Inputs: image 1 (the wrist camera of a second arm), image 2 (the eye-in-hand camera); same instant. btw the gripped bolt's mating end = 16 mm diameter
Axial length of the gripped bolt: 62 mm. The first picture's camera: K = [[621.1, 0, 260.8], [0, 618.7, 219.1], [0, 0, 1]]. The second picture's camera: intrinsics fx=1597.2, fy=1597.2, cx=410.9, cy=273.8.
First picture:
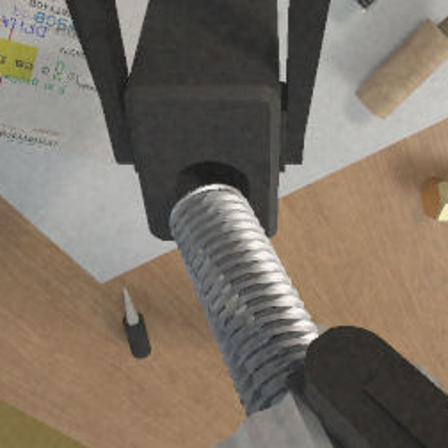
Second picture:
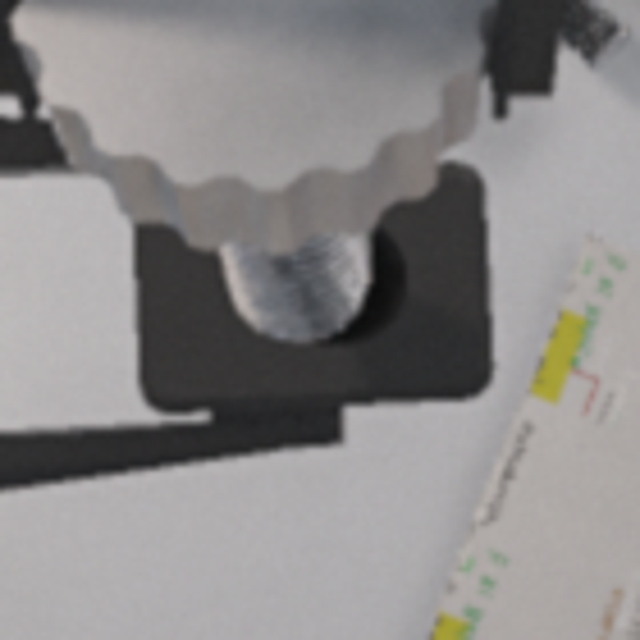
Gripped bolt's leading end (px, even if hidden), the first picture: (207, 213)
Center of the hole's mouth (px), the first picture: (212, 190)
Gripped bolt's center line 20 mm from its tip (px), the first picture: (243, 288)
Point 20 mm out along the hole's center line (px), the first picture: (206, 263)
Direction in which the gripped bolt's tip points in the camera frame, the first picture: [-0.37, -0.66, 0.66]
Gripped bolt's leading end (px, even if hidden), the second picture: (300, 279)
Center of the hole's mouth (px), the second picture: (340, 279)
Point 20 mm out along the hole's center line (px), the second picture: (343, 275)
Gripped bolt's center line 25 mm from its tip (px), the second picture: (286, 182)
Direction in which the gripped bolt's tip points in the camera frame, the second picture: [-0.01, 0.39, 0.92]
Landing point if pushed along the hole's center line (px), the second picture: (301, 281)
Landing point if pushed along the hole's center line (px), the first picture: (210, 173)

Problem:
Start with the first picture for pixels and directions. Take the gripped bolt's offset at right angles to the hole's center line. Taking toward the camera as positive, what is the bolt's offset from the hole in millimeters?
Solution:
5 mm

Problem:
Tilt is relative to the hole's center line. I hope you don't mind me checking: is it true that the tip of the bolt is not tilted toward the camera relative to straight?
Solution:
Yes

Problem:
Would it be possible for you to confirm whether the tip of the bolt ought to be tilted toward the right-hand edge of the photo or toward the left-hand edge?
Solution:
It ought to be tilted toward the right-hand edge.

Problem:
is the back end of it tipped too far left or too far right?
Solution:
right

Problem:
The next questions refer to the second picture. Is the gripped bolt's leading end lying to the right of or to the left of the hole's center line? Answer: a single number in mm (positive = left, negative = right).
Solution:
5

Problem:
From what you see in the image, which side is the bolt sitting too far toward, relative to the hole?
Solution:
The left
